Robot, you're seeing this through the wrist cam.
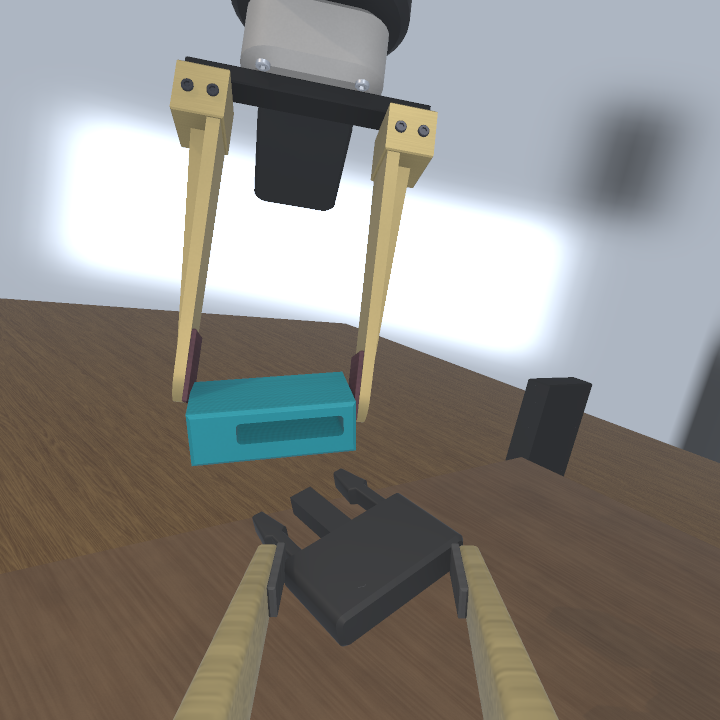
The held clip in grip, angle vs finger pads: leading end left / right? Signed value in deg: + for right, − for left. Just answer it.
-38
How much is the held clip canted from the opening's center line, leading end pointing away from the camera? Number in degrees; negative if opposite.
-3
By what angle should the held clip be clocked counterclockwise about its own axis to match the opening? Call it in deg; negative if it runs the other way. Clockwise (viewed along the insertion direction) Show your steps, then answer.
Across its leading end, its midline runs from (253, 525) to (343, 475)
Matched to the opening, that would run from (252, 518) to (344, 482)
So it's rolled about 9° counterclockwise
Answer: -9
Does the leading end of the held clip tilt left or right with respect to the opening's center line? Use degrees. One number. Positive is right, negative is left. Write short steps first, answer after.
Leading end at (300, 499)
30 mm back along its center line: (369, 557)
If it were straight, that would be at (313, 573)
The difference has a component of 58.8 px right
At about 4.48 px/mm, that's 58.8 / 4.48 = 13.1 mm
Its back end leans asin(13.1 / 30) = 26° that way, so its leading end points left
Answer: -26
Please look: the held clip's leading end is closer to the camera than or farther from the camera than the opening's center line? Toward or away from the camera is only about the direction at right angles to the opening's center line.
farther
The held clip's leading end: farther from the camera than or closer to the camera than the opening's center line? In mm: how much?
farther, 6.4 mm
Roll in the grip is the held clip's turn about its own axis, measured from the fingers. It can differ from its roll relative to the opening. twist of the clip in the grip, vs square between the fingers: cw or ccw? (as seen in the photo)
ccw
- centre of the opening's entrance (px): (290, 430)
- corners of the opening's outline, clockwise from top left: (235, 424), (343, 415), (343, 435), (237, 445)
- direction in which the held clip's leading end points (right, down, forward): [-0.61, -0.28, 0.75]
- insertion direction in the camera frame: [-0.19, -0.34, 0.92]
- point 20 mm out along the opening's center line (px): (296, 461)
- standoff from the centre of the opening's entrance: 28.8 mm
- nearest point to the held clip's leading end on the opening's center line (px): (299, 478)
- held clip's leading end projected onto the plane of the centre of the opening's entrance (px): (292, 448)
